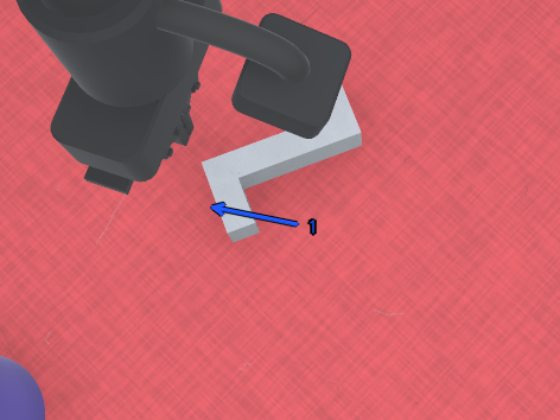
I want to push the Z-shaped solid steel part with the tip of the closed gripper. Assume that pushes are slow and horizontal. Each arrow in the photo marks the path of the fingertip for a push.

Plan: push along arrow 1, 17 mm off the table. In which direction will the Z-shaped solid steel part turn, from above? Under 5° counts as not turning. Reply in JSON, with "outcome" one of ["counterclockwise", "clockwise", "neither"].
{"outcome": "clockwise"}
